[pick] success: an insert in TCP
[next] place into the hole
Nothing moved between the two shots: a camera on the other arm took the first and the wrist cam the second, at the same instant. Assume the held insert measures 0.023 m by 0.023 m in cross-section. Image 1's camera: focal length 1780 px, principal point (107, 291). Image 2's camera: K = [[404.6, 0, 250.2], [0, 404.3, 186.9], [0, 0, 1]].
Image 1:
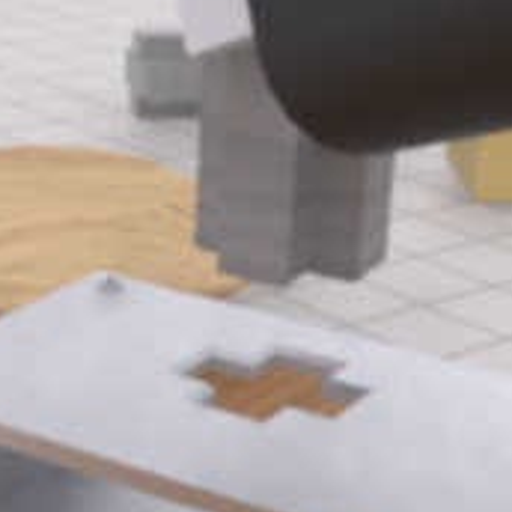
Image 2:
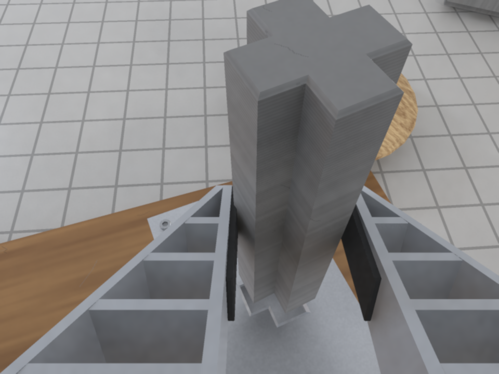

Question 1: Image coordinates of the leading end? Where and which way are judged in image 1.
(288, 257)
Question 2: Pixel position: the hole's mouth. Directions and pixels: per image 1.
(268, 380)
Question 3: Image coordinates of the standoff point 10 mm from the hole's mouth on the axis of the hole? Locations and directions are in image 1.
(273, 311)
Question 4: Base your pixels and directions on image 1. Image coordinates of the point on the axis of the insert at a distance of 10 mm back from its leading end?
(294, 183)
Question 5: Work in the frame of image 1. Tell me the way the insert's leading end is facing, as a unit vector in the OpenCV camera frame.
[-0.03, 0.93, 0.36]
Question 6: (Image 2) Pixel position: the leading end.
(280, 272)
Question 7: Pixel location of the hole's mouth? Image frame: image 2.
(277, 284)
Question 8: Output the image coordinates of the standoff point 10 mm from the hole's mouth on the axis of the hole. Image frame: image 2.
(279, 274)
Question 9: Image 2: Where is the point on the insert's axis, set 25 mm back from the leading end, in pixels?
(286, 235)
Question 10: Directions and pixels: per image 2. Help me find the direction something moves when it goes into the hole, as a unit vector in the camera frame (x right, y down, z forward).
[-0.02, 0.55, 0.84]
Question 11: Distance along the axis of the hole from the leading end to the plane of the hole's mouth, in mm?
19 mm
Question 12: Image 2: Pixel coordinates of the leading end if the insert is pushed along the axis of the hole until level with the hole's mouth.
(275, 293)
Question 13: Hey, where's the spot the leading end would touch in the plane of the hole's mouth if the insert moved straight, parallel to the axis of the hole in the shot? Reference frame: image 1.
(278, 388)
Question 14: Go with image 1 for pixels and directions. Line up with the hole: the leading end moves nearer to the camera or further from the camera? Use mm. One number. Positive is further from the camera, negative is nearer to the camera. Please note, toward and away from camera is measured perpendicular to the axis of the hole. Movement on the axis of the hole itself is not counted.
2
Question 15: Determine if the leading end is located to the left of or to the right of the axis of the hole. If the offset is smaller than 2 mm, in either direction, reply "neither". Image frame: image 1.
neither
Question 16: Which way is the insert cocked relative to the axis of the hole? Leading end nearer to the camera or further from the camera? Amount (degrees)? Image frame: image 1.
1° further
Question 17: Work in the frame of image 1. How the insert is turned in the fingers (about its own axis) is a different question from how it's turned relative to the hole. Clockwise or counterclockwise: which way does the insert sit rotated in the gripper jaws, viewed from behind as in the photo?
Counterclockwise
